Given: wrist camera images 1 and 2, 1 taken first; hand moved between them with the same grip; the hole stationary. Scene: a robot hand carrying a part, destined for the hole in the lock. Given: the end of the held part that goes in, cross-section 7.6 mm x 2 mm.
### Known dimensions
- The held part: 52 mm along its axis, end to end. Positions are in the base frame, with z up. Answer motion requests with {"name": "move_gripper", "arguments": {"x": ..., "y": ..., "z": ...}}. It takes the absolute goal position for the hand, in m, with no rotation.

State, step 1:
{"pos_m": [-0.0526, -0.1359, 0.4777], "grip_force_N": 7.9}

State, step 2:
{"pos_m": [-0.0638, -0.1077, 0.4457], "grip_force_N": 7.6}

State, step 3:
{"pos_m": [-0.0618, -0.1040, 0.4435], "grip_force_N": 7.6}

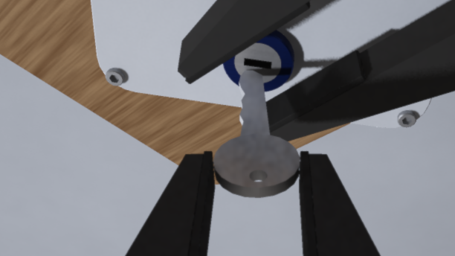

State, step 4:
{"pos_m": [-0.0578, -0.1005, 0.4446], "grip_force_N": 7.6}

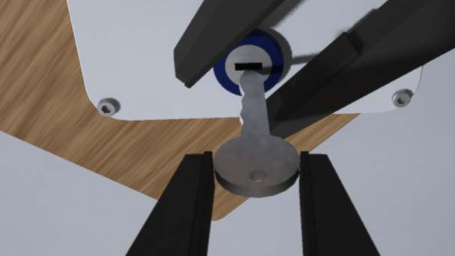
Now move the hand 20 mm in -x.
{"name": "move_gripper", "arguments": {"x": -0.0778, "y": -0.1005, "z": 0.4446}}
